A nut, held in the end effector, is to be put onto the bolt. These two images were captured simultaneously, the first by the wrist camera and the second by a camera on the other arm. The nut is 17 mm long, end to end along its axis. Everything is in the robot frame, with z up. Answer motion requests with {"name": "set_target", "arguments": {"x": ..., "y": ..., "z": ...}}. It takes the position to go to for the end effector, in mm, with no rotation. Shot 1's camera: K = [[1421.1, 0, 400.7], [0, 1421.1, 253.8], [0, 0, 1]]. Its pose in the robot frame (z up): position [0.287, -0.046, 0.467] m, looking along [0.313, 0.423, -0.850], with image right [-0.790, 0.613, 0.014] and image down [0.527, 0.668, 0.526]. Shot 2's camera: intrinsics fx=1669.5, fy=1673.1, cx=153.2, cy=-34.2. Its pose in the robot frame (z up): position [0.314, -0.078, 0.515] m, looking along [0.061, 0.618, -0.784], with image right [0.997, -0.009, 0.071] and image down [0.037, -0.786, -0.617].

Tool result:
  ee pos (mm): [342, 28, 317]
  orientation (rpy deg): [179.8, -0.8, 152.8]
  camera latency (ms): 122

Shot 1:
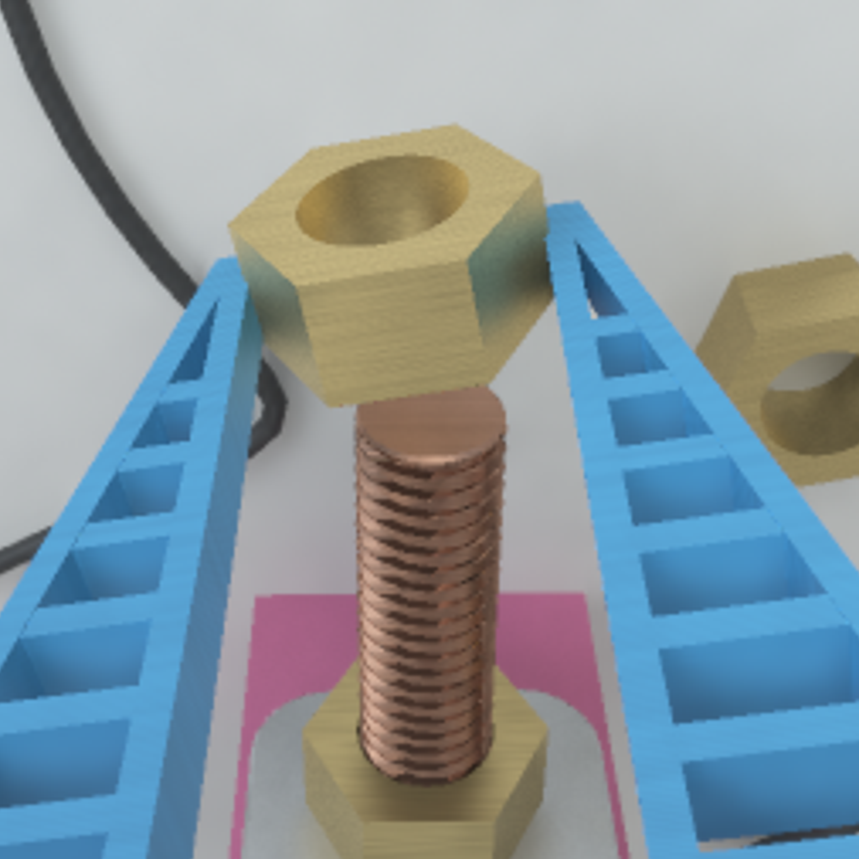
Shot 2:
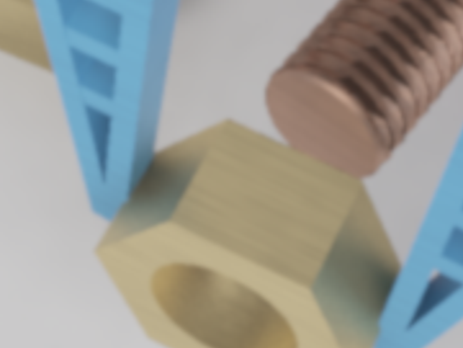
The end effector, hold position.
{"name": "set_target", "arguments": {"x": 342, "y": 28, "z": 317}}

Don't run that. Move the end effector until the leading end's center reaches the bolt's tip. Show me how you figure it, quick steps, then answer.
Now at [342, 28, 317]
Move by [7, 13, 0]
x: 342 + 7 = 349
y: 28 + 13 = 41
z: 317 + 0 = 317
Final answer: {"name": "set_target", "arguments": {"x": 349, "y": 41, "z": 317}}
